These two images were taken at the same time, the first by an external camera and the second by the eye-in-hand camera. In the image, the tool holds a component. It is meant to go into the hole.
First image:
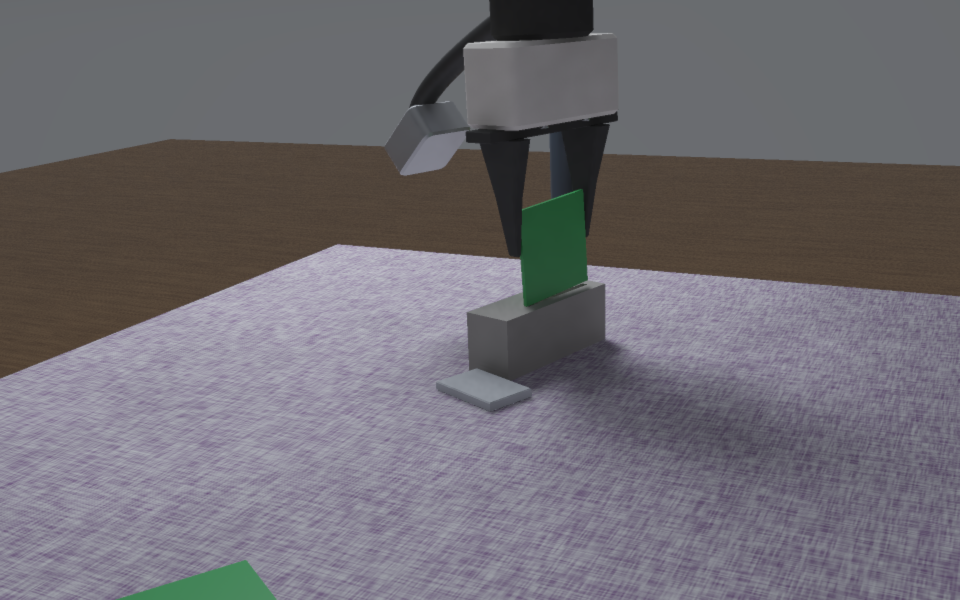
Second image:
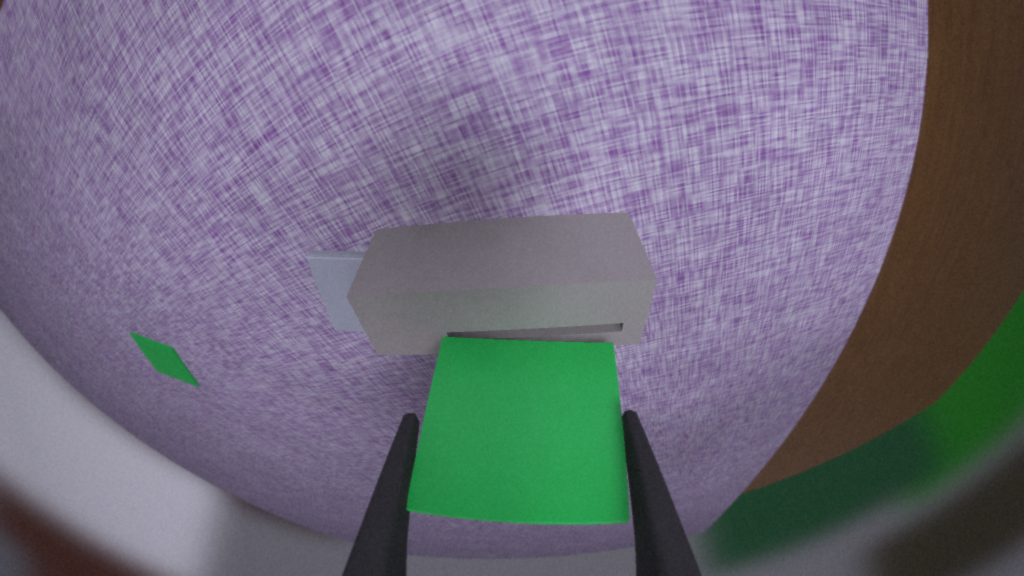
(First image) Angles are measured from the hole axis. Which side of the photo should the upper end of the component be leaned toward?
The right.
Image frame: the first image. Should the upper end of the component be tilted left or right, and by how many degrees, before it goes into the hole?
Right, 2 degrees
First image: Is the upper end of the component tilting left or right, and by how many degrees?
Left, 2 degrees
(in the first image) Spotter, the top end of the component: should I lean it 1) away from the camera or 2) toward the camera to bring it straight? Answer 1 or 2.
1
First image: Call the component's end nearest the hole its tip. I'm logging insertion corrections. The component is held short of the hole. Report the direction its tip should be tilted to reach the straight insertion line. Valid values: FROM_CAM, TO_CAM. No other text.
TO_CAM
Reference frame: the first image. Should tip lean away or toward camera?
toward
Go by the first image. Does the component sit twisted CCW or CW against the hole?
It sits twisted 3° CW.
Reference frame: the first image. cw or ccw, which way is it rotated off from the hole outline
cw
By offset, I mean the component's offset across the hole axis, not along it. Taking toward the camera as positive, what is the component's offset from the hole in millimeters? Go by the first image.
3.3 mm
